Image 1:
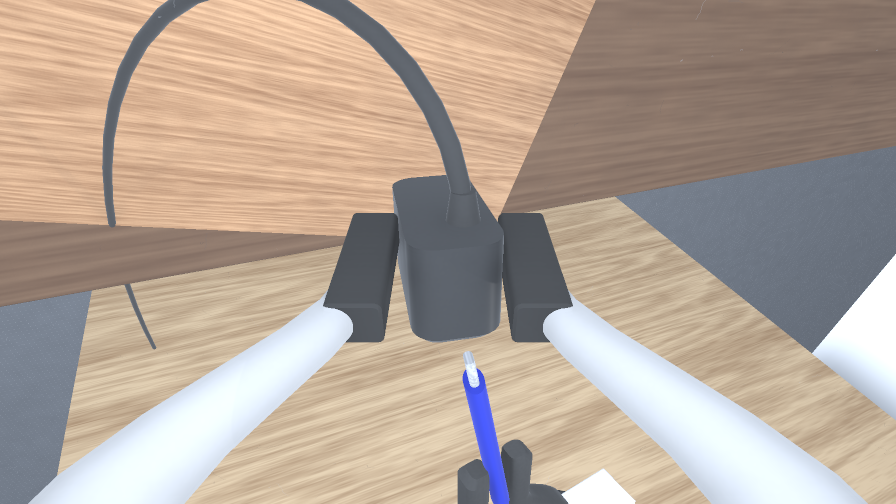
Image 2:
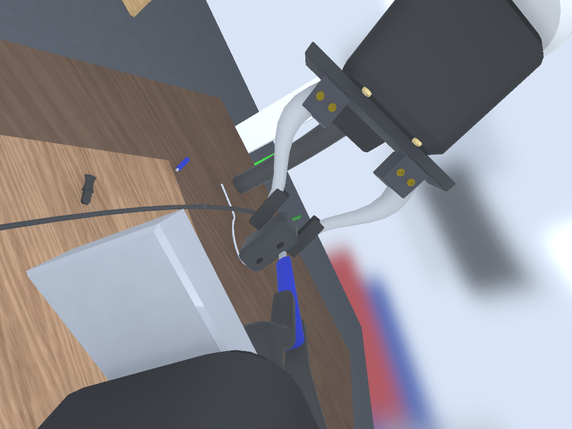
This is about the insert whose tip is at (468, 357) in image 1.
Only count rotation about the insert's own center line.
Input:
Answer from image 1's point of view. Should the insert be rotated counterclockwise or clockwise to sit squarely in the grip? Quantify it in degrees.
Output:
counterclockwise, 21°
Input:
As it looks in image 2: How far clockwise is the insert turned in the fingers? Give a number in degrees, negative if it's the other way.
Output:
-21
